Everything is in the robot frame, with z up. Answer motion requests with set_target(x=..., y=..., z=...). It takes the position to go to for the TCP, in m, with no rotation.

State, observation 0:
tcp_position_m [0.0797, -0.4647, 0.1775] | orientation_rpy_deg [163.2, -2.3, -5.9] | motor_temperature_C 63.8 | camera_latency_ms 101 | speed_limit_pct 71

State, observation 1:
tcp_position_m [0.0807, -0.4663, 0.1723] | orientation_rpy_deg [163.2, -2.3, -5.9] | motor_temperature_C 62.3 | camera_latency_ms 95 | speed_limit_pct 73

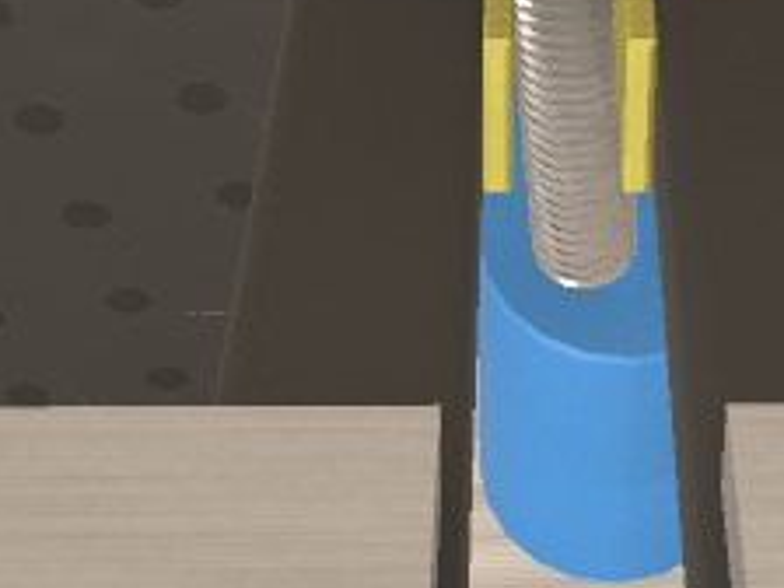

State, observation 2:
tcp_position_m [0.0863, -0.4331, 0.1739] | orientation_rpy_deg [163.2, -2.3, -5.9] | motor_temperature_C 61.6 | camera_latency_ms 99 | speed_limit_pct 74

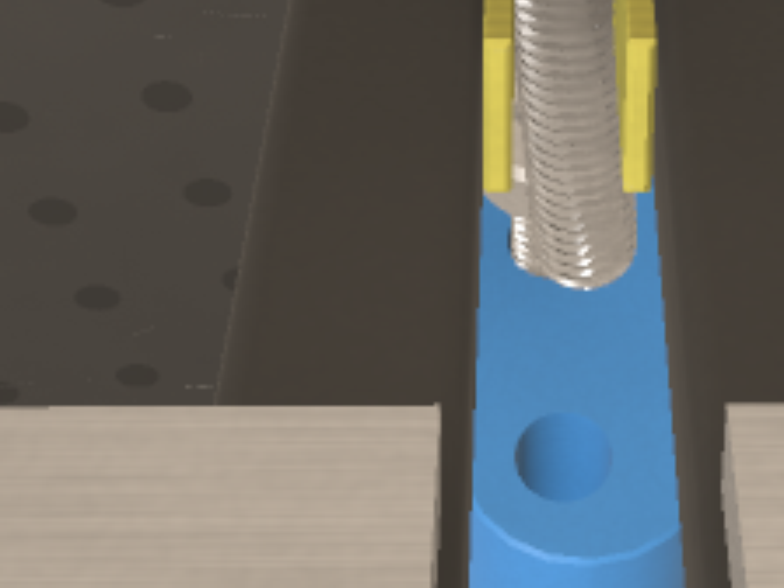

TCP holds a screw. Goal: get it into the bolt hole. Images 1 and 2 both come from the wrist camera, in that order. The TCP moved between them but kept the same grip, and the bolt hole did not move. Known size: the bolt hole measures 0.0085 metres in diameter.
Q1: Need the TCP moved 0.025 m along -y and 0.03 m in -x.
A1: set_target(x=0.0563, y=-0.4581, z=0.1739)
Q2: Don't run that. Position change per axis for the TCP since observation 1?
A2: [0.0056, 0.0332, 0.0016]
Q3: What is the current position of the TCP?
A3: [0.0863, -0.4331, 0.1739]
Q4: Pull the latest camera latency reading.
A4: 99 ms
